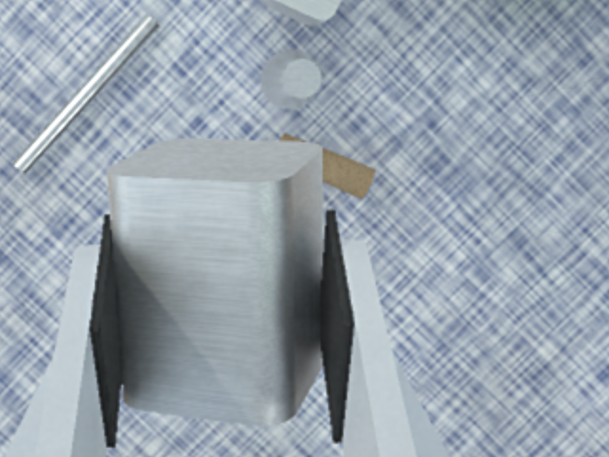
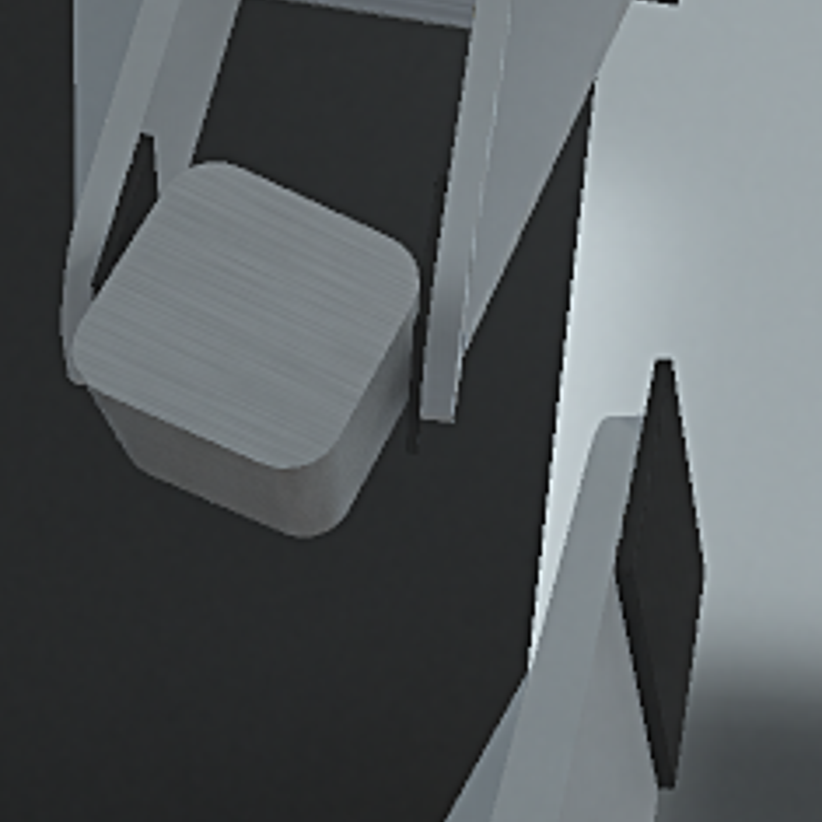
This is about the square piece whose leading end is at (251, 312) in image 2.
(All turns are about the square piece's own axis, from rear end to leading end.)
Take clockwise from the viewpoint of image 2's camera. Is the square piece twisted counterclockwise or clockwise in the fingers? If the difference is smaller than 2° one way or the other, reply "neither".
Clockwise
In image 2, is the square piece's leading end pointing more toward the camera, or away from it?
Toward
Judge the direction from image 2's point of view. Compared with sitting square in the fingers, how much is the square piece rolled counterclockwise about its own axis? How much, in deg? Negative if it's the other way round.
-19.4
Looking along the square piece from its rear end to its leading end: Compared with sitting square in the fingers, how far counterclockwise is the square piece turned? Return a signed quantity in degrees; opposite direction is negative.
19.4
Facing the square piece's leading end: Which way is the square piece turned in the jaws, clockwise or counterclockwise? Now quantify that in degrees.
19.4° clockwise
